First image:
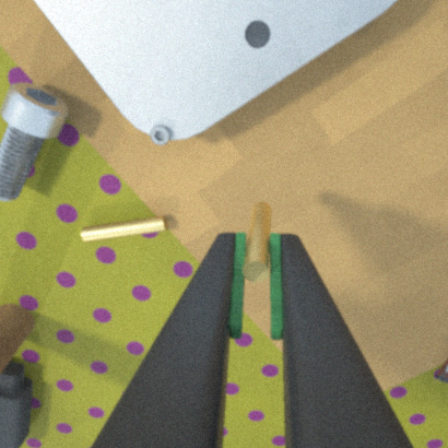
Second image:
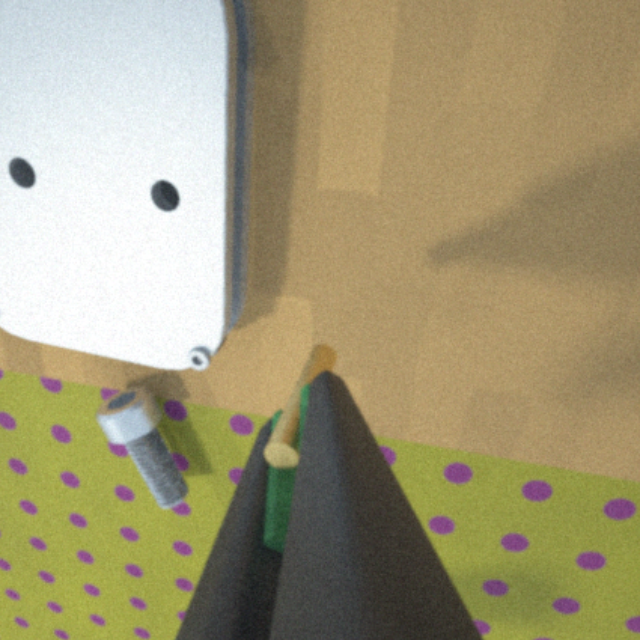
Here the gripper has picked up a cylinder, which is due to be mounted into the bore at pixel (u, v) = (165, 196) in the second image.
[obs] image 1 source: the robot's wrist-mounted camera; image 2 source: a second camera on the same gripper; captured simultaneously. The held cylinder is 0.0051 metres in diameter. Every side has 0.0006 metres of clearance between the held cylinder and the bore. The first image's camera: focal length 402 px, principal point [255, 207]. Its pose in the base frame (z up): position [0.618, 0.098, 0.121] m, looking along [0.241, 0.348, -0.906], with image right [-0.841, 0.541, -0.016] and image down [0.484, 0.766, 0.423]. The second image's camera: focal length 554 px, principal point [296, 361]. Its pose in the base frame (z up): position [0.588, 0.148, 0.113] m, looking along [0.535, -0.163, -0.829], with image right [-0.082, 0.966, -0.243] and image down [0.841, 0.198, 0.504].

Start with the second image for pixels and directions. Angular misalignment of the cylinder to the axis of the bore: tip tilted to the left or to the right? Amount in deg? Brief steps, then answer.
Tip at [323, 355]
20 mm back along its center line: [295, 422]
If it were straight, that would be at [297, 419]
The difference has a component of 2.6 px to the left
At about 6.27 px/mm, that's 2.6 / 6.27 = 0.4 mm
Its rear end leans asin(0.4 / 20) = 1° that way, so its tip points to the right
Answer: right, 1°

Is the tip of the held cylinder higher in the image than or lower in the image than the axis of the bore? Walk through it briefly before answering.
Tip at [323, 355], bore at [165, 196]
Gap along the axis ≈ 10.9 mm
Pushed straight in, it lands at [334, 328]
Its miss has a component of 117.3 px toward the bottom of the picture
Scale that way ≈ 4.8 px/mm
Offset = 117.3 / 4.8 = 24.4 mm
Answer: lower

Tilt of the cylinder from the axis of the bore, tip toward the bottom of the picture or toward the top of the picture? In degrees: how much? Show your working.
Tip at [323, 355]
20 mm back along its center line: [295, 422]
If it were straight, that would be at [297, 419]
The difference has a component of 4.1 px toward the bottom of the picture
At about 5.1 px/mm, that's 4.1 / 5.1 = 0.8 mm
Its rear end leans asin(0.8 / 20) = 2° that way, so its tip points toward the top of the picture
Answer: up, 2°
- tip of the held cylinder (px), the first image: [262, 210]
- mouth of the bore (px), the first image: [257, 34]
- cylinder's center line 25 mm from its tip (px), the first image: [256, 264]
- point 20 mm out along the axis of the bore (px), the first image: [256, 37]
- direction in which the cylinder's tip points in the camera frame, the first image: [0.06, -0.43, 0.90]
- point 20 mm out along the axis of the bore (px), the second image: [110, 227]
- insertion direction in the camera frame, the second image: [0.24, -0.50, 0.83]
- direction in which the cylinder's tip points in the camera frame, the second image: [0.26, -0.53, 0.80]
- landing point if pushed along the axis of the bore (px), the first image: [262, 194]

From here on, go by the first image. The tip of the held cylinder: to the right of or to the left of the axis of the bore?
right
